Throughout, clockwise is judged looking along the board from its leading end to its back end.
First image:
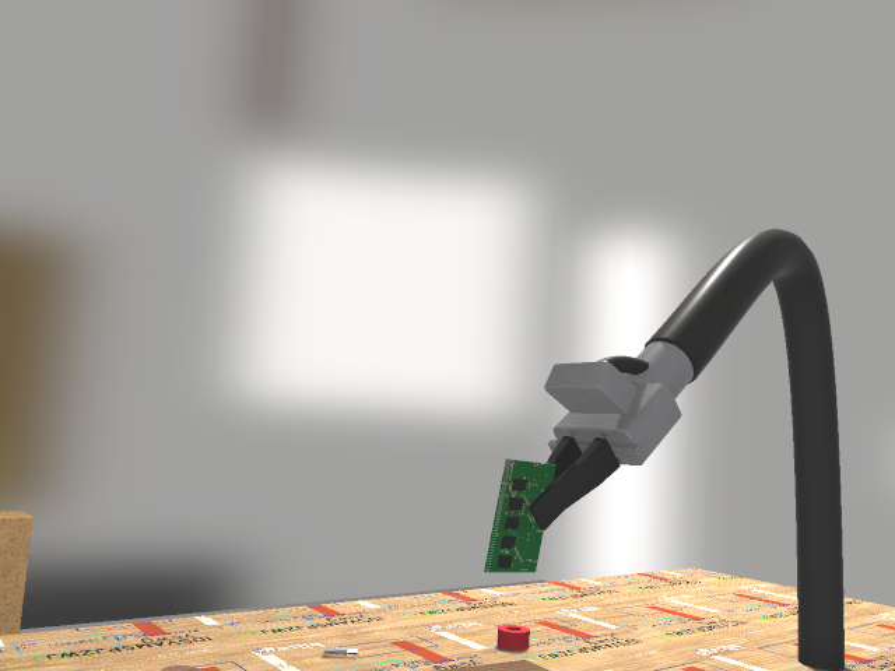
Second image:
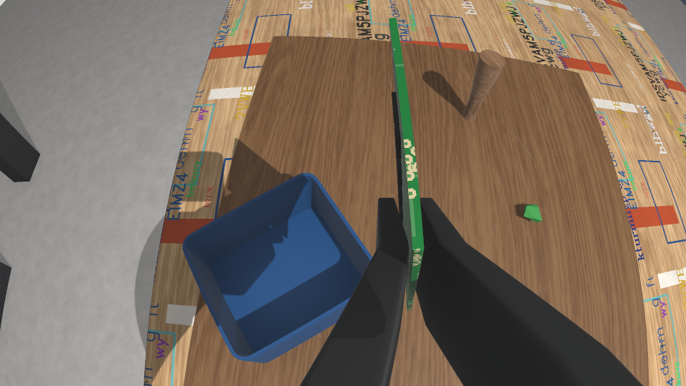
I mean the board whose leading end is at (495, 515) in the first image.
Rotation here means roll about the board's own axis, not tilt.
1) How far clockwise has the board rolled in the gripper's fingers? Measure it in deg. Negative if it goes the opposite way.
9

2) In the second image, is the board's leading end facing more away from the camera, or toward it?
away
